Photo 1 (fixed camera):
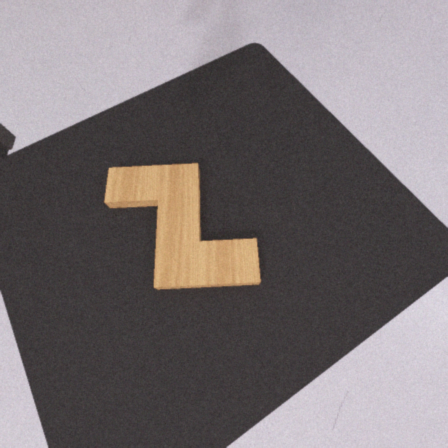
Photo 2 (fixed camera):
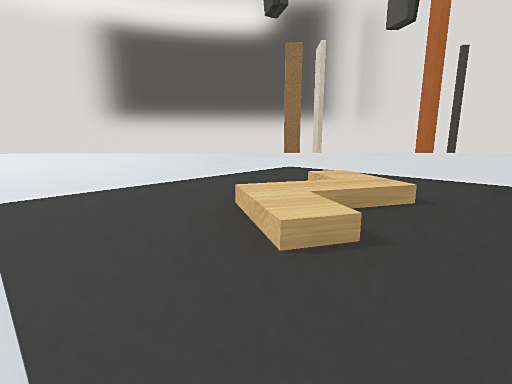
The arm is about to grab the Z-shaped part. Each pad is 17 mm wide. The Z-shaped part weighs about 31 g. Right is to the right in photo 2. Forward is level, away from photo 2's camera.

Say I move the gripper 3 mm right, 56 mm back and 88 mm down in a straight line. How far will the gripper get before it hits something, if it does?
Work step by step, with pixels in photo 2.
Path of the gripper's tip: [342, 18] to [370, 160]
Height above the table: 111 mm to 23 mm
Nothing is in the way.
Answer: All the way
